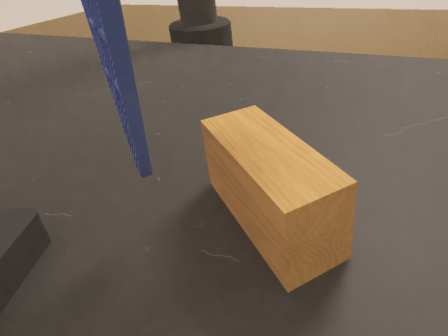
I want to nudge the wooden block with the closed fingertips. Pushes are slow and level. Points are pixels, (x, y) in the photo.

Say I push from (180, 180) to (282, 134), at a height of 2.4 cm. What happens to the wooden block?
It slides, and turns clockwise by about 50° (seen from above).
